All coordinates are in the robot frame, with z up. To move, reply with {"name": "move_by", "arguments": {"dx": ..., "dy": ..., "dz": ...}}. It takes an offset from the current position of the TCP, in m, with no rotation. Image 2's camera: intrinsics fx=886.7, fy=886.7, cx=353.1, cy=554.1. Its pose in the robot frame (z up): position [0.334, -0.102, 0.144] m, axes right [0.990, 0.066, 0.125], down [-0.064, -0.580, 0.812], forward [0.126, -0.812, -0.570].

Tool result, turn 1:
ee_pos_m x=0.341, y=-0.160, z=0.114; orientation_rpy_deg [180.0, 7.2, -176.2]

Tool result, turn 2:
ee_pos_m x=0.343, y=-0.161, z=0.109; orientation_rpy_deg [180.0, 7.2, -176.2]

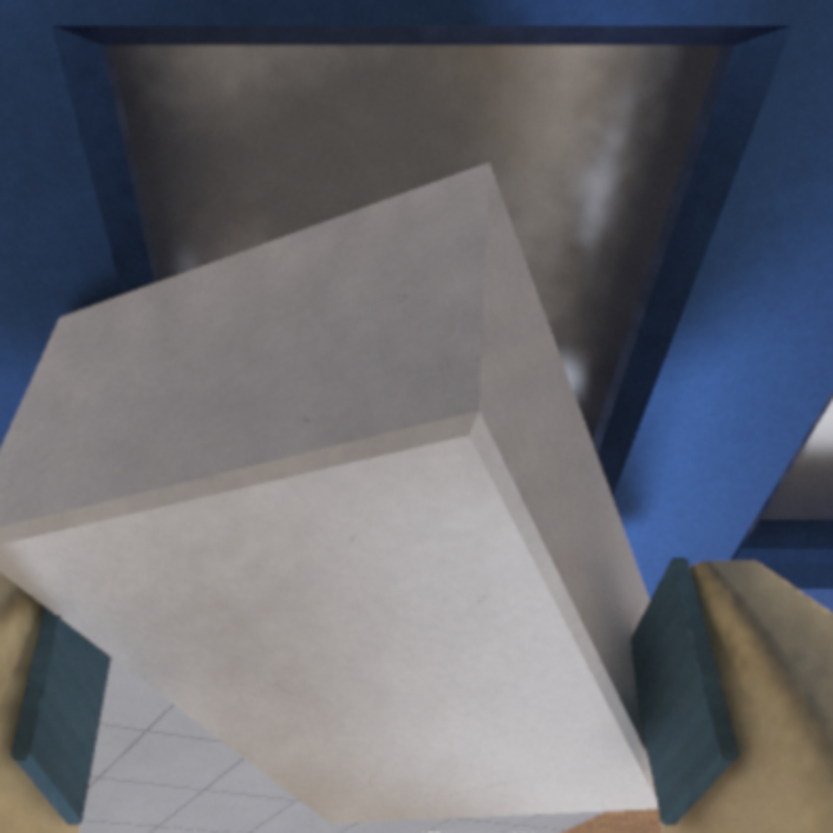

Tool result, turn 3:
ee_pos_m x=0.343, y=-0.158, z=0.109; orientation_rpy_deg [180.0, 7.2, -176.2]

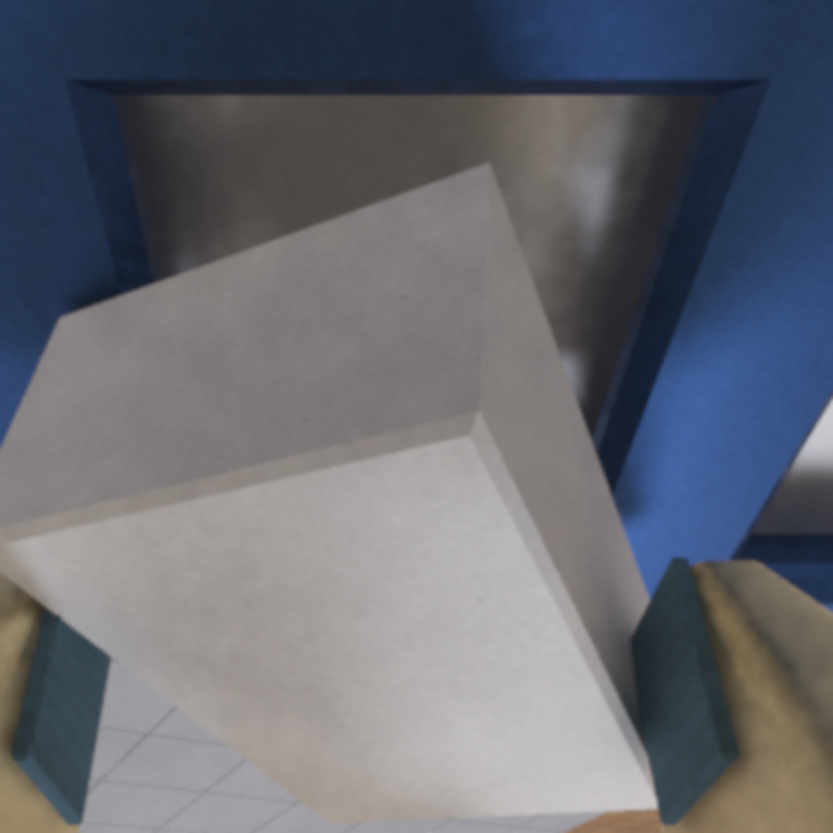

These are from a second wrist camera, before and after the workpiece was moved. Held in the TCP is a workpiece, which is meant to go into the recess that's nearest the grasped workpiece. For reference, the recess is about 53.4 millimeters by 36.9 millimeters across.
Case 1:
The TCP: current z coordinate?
0.109

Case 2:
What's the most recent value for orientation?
[180.0, 7.2, -176.2]
